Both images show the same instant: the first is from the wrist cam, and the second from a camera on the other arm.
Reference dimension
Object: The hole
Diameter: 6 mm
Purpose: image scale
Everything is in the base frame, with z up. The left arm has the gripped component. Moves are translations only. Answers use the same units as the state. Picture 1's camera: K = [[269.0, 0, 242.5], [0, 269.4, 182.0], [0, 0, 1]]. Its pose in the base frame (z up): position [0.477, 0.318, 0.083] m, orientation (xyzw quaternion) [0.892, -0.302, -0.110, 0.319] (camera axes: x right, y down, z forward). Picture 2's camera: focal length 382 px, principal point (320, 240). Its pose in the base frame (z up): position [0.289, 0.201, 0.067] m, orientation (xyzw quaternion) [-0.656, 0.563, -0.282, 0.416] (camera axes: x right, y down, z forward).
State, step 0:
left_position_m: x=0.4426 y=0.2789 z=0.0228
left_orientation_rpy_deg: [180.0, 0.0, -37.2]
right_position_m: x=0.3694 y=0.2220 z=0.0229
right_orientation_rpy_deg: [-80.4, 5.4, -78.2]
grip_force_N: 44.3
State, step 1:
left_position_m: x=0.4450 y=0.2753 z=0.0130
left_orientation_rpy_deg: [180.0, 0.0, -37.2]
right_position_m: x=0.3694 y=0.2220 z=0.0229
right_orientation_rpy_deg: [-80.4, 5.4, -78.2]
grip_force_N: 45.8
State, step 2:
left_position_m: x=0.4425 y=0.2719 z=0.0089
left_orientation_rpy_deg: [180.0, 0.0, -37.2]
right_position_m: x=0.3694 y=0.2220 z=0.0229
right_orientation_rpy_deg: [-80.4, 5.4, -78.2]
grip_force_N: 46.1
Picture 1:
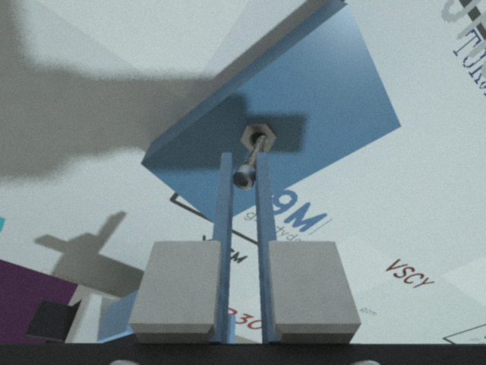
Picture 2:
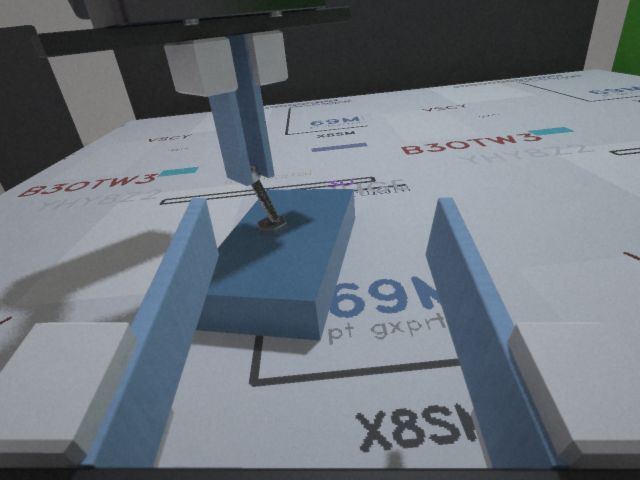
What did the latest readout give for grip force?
46.1 N
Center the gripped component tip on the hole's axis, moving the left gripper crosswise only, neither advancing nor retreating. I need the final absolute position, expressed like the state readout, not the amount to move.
x=0.4408 y=0.2732 z=0.0089
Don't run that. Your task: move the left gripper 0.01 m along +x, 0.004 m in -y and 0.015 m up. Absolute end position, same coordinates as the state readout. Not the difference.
x=0.4525 y=0.2679 z=0.0239
